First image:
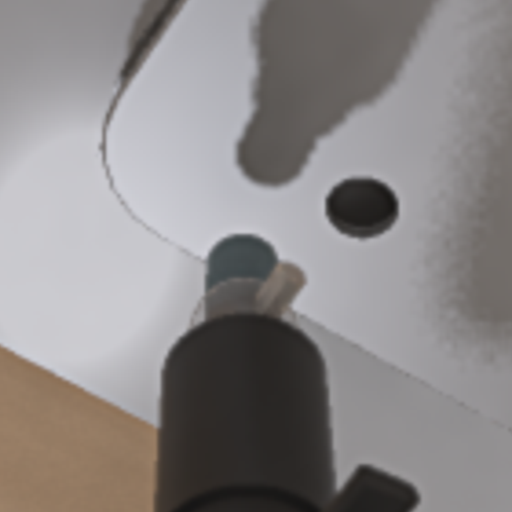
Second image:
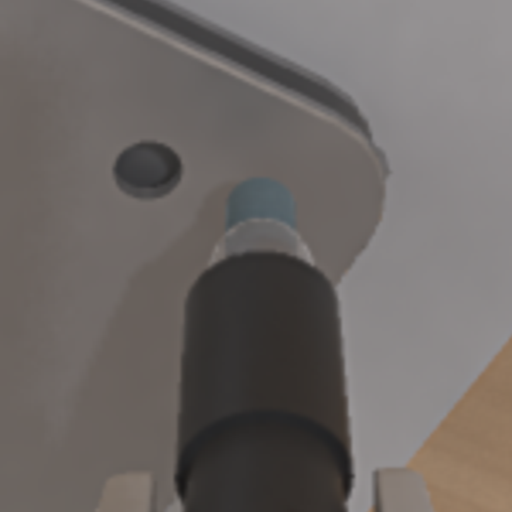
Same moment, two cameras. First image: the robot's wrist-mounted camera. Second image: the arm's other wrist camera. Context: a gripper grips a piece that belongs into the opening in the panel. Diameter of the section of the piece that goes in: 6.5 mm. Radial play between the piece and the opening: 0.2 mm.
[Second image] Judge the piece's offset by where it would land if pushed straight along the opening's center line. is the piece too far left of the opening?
no
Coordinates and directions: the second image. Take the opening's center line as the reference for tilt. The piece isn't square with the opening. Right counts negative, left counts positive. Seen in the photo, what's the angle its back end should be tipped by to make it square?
-5°
